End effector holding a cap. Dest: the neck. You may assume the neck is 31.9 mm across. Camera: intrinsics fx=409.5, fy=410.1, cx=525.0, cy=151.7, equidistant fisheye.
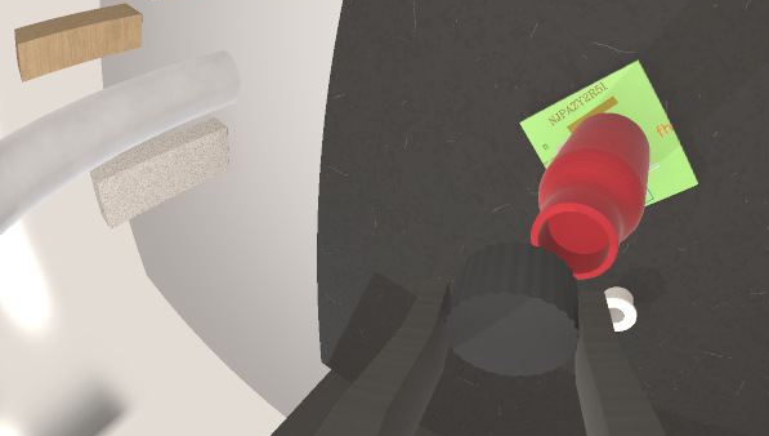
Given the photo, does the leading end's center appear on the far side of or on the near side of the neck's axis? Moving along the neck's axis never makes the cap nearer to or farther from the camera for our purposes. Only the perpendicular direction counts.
far side

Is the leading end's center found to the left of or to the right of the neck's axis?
left

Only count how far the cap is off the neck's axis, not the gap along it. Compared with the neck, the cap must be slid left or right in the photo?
Right

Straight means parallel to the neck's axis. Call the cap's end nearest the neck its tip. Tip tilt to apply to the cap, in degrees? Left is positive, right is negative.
-15°

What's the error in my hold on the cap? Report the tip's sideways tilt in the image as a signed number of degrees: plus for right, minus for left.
-15°
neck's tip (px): (573, 244)
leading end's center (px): (516, 288)
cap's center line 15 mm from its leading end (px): (512, 322)
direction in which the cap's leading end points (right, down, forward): [0.07, -0.43, 0.90]
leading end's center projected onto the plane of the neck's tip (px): (536, 251)
